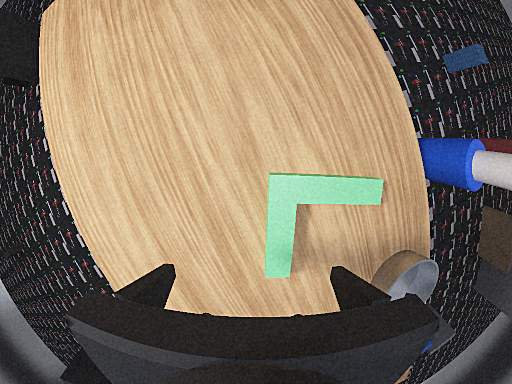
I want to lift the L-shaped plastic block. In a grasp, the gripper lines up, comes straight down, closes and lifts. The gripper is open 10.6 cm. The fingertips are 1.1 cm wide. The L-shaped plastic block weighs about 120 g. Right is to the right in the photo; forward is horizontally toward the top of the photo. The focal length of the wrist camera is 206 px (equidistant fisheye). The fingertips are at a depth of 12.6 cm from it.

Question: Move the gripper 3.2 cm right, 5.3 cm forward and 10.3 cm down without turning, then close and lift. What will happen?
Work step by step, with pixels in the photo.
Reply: Open fingertips: (233, 173) and (330, 175)
Their height above the table: 0.3 cm
Way in: a finger hits the L-shaped plastic block at (340, 181).
Answer: A finger hits the L-shaped plastic block on the way in.
